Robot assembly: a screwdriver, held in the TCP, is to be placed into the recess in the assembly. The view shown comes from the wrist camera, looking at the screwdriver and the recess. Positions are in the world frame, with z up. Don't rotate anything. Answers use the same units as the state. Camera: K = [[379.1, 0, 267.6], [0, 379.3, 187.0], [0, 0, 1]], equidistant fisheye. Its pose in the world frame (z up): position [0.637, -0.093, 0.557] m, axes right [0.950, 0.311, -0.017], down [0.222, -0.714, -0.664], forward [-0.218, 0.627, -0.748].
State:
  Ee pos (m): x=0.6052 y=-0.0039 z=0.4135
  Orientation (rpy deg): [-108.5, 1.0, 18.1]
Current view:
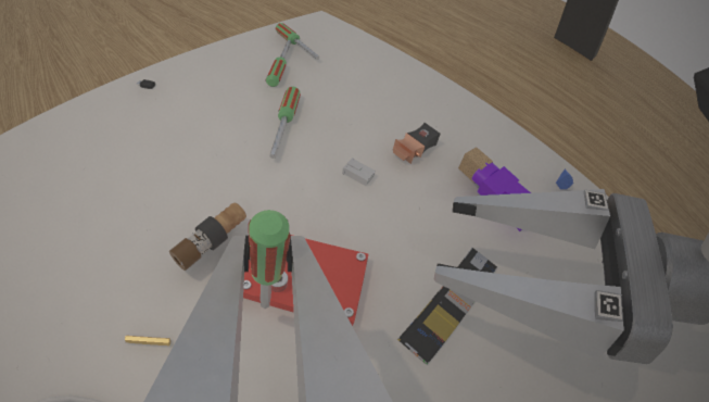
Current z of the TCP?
0.4135
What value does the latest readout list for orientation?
[-108.5, 1.0, 18.1]
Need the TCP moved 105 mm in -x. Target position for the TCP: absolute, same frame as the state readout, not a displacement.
x=0.5002 y=-0.0039 z=0.4135
